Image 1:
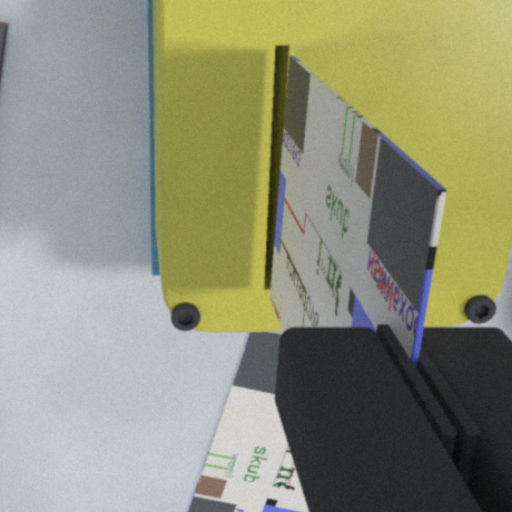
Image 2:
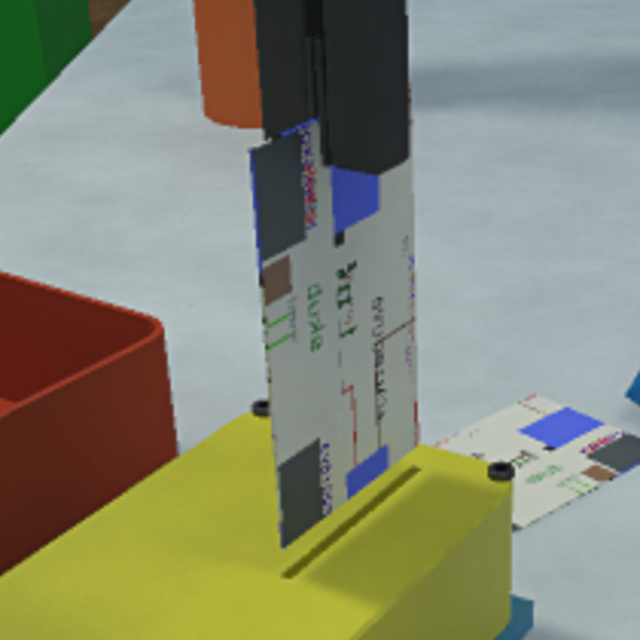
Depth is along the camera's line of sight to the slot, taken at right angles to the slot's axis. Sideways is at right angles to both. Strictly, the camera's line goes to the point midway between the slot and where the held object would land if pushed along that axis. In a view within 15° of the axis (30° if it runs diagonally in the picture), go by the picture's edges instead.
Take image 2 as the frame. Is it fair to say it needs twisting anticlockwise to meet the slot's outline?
Yes
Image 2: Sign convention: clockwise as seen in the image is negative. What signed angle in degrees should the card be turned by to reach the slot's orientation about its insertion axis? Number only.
2
